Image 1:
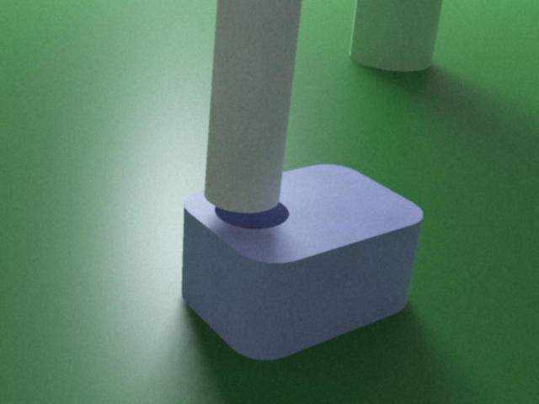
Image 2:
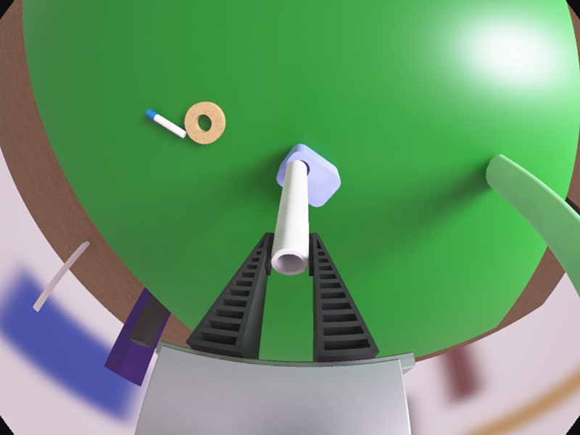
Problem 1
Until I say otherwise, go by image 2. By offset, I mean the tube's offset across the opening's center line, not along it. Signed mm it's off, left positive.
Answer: 3.4 mm
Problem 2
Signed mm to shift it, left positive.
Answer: -3.4 mm
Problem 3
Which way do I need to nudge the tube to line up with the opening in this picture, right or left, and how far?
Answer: Right, 3.4 mm
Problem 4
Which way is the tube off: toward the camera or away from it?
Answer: Toward the camera, 1.6 mm.
